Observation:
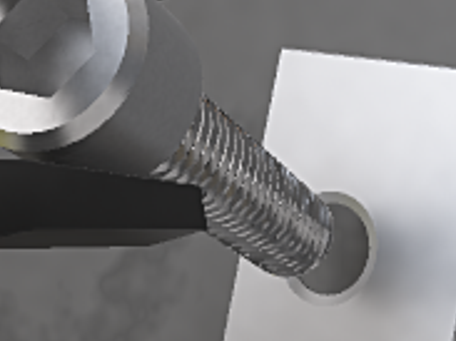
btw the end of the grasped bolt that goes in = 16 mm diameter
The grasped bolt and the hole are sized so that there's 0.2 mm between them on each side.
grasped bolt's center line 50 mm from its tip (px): (151, 126)
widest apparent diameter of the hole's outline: 93 px
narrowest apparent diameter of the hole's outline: 77 px
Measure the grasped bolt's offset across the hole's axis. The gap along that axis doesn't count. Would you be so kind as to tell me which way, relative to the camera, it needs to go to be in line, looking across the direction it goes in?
Toward the camera
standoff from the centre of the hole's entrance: 10 mm
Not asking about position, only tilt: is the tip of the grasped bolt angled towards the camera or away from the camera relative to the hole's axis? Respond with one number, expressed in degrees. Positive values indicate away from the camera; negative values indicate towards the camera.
10
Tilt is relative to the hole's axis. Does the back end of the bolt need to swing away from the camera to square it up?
Yes
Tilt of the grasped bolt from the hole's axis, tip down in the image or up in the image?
down
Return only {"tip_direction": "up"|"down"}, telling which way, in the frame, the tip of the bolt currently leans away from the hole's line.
{"tip_direction": "down"}
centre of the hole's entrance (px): (327, 248)
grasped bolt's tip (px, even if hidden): (292, 234)
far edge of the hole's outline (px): (289, 241)
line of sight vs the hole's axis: 34°
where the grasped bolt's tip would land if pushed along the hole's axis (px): (323, 240)
